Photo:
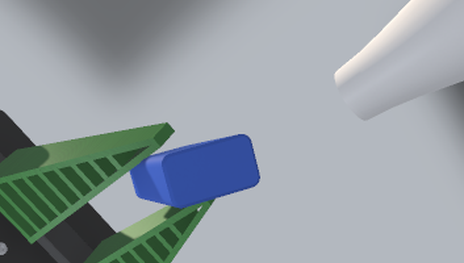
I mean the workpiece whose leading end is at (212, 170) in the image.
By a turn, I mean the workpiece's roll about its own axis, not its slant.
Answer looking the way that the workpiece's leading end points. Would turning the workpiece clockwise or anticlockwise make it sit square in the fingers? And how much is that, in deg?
clockwise, 26°
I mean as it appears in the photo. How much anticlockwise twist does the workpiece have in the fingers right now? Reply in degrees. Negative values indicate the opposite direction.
-26
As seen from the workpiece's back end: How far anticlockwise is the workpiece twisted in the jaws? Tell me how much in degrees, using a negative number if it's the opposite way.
+26
